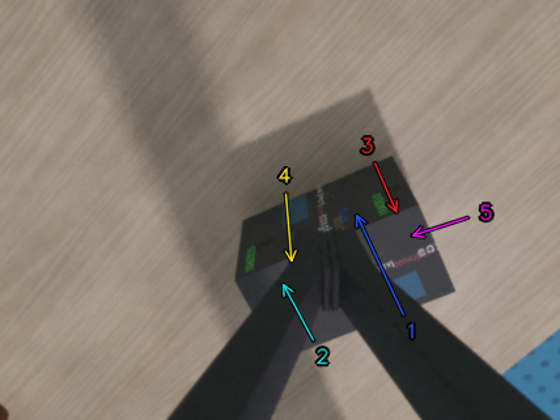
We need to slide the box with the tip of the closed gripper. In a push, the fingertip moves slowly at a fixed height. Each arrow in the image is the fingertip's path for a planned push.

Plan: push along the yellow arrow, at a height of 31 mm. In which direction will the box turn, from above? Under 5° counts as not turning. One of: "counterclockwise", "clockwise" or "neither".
counterclockwise
